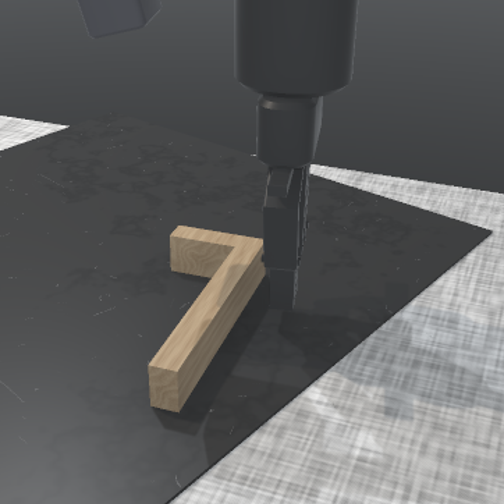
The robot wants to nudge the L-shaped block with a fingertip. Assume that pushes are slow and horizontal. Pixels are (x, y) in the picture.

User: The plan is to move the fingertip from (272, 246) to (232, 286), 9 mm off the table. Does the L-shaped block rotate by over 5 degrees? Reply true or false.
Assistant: false
